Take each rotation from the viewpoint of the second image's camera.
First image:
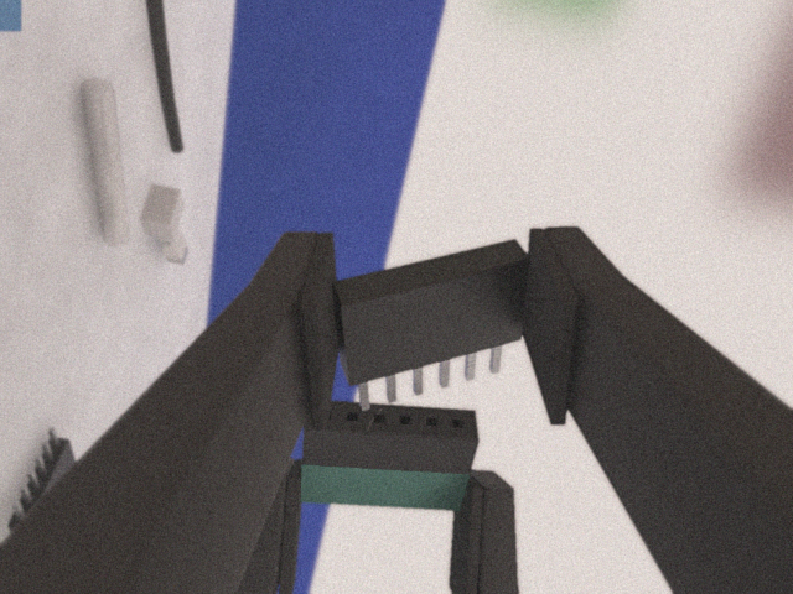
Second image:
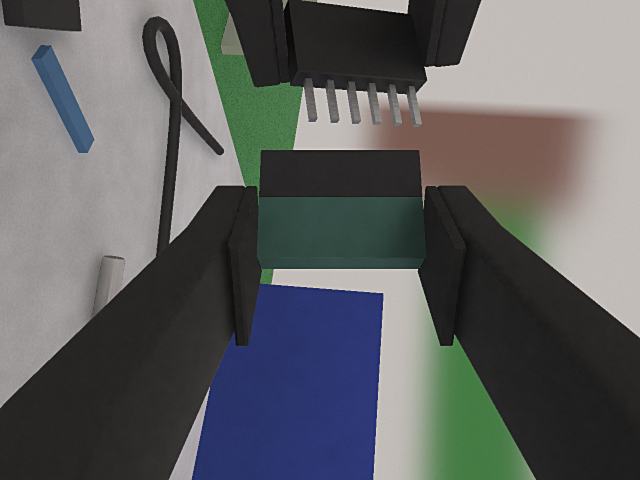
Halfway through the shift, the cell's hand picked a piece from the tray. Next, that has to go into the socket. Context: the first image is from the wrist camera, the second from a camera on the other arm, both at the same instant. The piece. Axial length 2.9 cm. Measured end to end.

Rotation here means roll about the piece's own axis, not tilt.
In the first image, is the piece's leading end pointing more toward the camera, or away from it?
Away

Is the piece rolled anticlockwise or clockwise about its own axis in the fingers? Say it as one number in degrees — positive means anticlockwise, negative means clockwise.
-19
